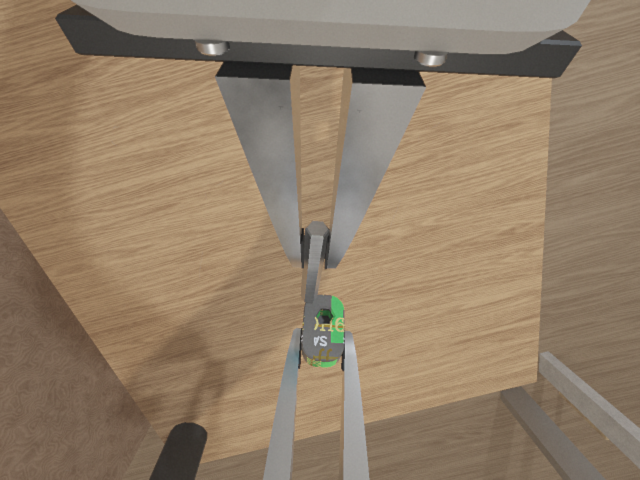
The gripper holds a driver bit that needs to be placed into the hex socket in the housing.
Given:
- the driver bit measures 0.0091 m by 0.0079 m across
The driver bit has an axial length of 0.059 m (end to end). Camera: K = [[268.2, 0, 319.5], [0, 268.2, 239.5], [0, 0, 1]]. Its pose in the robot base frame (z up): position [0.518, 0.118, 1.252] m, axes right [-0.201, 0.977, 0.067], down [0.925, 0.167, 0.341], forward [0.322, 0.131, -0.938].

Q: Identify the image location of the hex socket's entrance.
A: x=324, y=315
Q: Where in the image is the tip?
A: x=308, y=296
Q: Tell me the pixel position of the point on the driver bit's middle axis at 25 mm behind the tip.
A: x=311, y=273
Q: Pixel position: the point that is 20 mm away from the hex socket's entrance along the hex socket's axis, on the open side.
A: x=326, y=299
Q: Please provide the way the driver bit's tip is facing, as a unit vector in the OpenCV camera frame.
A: [-0.09, 0.59, 0.80]
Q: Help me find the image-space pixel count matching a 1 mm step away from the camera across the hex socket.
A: 1.8
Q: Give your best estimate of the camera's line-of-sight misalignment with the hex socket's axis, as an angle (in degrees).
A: 21
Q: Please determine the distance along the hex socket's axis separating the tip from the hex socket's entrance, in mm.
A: 0.3
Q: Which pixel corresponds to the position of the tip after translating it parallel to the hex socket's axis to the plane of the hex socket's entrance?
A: x=308, y=296
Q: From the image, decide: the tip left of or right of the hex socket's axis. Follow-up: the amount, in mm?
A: 9.2 mm left
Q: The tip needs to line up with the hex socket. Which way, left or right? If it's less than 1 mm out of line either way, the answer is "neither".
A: Right
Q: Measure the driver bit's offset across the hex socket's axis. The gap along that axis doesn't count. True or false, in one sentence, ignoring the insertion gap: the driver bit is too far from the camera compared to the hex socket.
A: True, it is too far from the camera.
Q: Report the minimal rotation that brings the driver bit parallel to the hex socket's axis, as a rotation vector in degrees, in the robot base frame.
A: [2, 0, 2]
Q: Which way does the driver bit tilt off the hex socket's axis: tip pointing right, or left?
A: Left
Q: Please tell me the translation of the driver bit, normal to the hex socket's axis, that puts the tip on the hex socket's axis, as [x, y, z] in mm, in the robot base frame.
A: [4.3, 9.1, 9.1]
